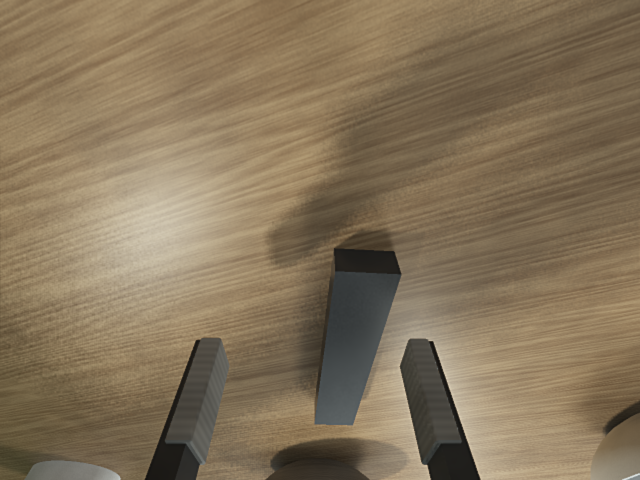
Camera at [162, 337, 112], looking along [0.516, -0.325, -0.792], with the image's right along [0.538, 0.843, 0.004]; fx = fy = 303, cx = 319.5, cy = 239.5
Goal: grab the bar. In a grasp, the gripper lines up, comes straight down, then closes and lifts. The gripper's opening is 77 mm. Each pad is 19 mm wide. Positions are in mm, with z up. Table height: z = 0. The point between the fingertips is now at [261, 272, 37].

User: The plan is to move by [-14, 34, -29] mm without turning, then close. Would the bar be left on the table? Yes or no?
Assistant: No

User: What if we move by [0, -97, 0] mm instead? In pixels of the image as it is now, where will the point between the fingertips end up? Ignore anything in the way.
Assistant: [163, 408]

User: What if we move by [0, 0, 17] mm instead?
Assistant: [314, 393]

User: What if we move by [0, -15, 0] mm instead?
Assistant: [286, 363]

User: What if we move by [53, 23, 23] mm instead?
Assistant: [424, 441]
